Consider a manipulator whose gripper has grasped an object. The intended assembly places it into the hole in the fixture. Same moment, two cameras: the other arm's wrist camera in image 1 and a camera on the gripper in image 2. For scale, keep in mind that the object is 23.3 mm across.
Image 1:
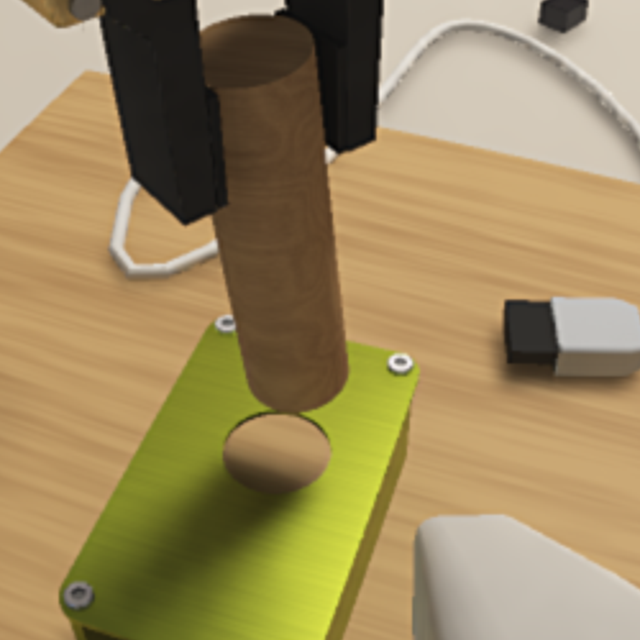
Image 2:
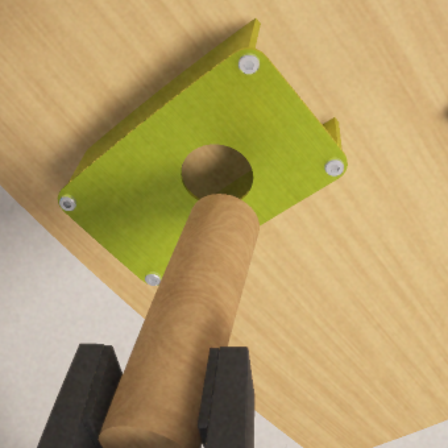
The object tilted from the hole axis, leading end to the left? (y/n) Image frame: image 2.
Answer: No
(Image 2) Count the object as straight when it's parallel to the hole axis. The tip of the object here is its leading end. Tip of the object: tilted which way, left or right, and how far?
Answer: 7° to the right
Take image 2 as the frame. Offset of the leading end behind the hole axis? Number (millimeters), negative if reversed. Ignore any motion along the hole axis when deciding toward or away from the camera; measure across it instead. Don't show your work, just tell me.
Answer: 0.5
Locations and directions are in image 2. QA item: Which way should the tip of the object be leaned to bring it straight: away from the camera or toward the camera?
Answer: The tip should be leaned 2° away from the camera.
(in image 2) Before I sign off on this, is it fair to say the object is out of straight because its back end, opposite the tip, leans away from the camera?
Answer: Yes
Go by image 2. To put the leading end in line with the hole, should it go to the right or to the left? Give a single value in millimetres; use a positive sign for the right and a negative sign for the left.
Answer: -5.7
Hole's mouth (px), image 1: [276, 450]
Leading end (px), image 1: [297, 372]
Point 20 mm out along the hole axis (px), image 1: [274, 394]
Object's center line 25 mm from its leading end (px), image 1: [285, 296]
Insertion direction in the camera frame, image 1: [-0.03, 0.75, 0.66]
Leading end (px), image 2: [224, 223]
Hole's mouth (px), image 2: [216, 176]
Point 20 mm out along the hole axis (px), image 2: [209, 208]
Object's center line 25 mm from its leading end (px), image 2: [206, 274]
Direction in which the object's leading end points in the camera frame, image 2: [0.09, -0.63, 0.77]
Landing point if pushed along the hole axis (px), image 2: [232, 180]
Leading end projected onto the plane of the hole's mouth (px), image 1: [299, 445]
